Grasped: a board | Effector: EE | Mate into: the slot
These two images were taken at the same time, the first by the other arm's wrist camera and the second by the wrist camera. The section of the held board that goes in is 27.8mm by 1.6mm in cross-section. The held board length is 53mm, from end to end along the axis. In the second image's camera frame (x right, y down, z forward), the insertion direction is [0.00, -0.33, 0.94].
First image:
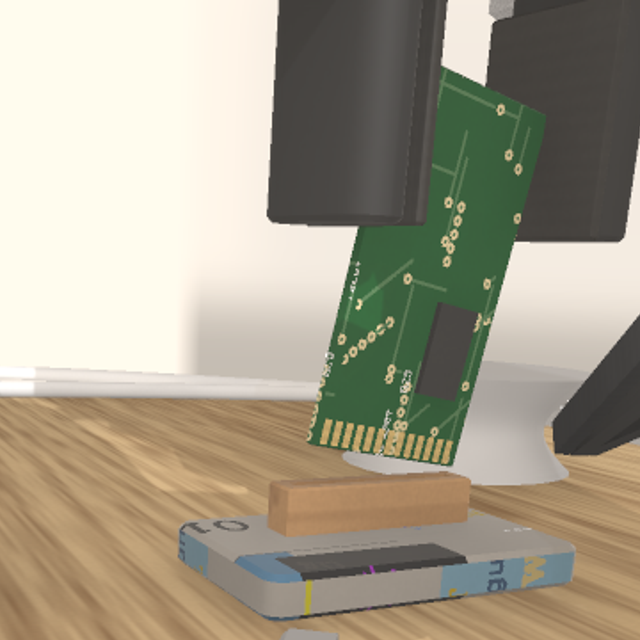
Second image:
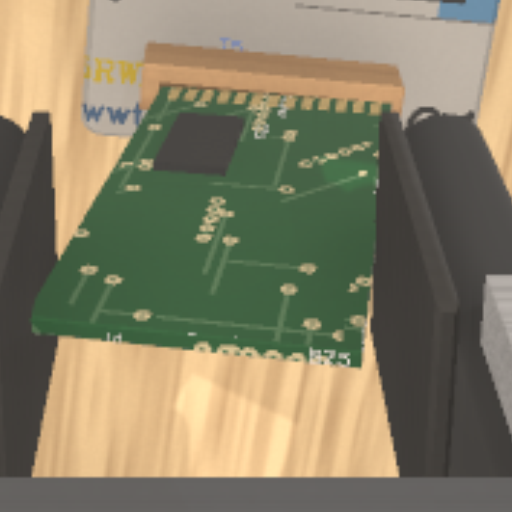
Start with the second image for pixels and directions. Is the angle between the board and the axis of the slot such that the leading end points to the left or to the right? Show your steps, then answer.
Leading end at (275, 100)
50 mm back along its center line: (195, 325)
If it were straight, that would be at (300, 364)
The difference has a component of 100.6 px to the left
At about 12.05 px/mm, that's 100.6 / 12.05 = 8.3 mm
Its back end leans asin(8.3 / 50) = 10° that way, so its leading end points to the right
Answer: right
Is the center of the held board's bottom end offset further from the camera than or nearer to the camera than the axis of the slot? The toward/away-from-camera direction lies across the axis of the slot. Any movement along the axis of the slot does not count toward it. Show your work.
The second image: leading end at (275, 100), slot at (272, 99)
The first image: leading end at (382, 455), slot at (373, 479)
Let g be the gap along the axis, d the offset away from the second image's camera, and s the offset to the right in the second image
s ≈ 0.4 mm
In the second image it looks 0.1 mm out along the axis: 0.44 g + 0.9 d = 0.1
In the first image it looks 3.6 mm out along the axis: 0.98 g + 0.13 d - 0.13 s = 3.6
Solving: g = 4.0 mm, d = -1.8 mm
Answer: nearer
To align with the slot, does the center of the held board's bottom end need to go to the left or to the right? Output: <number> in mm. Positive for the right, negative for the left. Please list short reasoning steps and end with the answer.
Leading end at (275, 100), slot at (272, 99)
Gap along the axis ≈ 3.9 mm
Pushed straight in, it lands at (273, 86)
Its miss has a component of 3.0 px to the right
Scale that way ≈ 8.1 px/mm
Offset = 3.0 / 8.1 = 0.4 mm
Answer: -0.4
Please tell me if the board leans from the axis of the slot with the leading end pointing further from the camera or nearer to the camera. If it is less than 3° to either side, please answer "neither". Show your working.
Leading end at (275, 100)
50 mm back along its center line: (195, 325)
If it were straight, that would be at (300, 364)
The difference has a component of 40.7 px nearer to the camera
At about 10.16 px/mm, that's 40.7 / 10.16 = 4.0 mm
Its back end leans asin(4.0 / 50) = 5° that way, so its leading end points further from the camera
Answer: further
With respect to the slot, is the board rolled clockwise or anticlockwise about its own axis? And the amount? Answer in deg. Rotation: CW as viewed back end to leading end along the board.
6° anticlockwise
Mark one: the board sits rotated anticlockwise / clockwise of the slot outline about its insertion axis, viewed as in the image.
anticlockwise
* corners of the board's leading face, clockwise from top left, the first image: (305, 443), (445, 464), (452, 467), (312, 445)
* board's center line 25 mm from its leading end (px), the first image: (426, 286)
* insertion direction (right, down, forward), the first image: [-0.04, 0.97, 0.25]
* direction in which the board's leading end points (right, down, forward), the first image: [-0.22, 0.95, 0.21]
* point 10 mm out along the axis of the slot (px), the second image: (275, 137)
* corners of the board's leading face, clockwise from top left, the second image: (162, 85), (391, 102), (391, 114), (162, 98)
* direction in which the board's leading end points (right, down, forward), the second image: [0.18, -0.27, 0.95]
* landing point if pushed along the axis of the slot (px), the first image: (380, 481)
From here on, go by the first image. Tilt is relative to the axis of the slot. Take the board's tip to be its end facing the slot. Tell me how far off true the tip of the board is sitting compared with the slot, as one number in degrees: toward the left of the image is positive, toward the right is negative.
10°
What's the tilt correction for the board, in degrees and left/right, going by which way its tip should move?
10° right
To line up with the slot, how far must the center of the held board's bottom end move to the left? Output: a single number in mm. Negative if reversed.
1.1
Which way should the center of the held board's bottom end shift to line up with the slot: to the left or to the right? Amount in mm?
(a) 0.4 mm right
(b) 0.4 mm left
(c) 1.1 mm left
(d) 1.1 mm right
c
